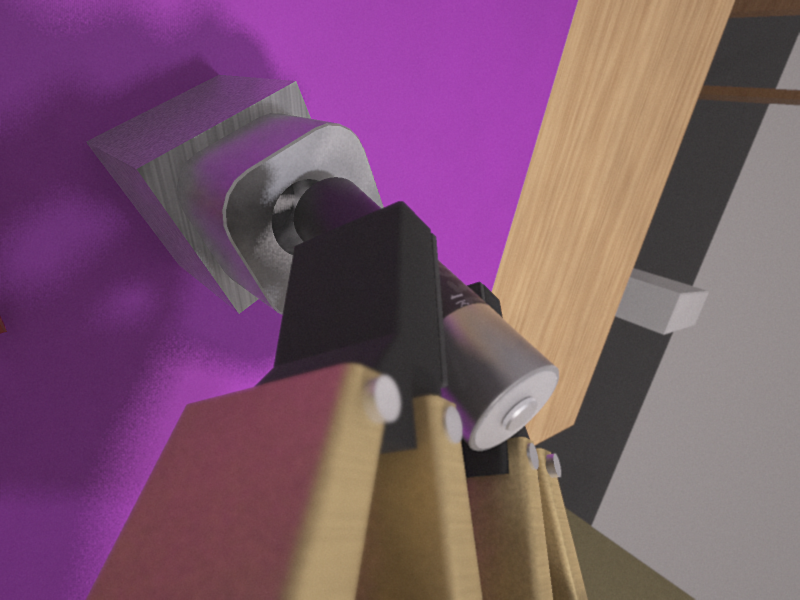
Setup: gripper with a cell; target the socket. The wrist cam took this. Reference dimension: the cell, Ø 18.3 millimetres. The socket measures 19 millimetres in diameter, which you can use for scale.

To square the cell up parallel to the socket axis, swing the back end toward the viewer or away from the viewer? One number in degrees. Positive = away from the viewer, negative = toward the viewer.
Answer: 1
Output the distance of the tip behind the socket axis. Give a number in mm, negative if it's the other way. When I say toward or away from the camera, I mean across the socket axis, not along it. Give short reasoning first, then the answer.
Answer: Tip at x=328, y=212, socket at x=307, y=219
Gap along the axis ≈ 3.8 mm
Pushed straight in, it lands at x=319, y=208
Its miss has a component of 8.0 px away from the viewer
Scale that way ≈ 3.42 px/mm
Offset = 8.0 / 3.42 = 2.3 mm
Final answer: 2.3
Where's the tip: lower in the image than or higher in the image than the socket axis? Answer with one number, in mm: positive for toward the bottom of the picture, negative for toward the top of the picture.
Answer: -3.4
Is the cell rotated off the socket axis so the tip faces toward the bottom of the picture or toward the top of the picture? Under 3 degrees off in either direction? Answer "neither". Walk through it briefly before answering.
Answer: Tip at x=328, y=212
50 mm back along its center line: x=457, y=348
If it were straight, that would be at x=499, y=279
The difference has a component of 80.2 px toward the bottom of the picture
At about 5.8 px/mm, that's 80.2 / 5.8 = 13.8 mm
Its back end leans asin(13.8 / 50) = 16° that way, so its tip points toward the top of the picture
Final answer: up
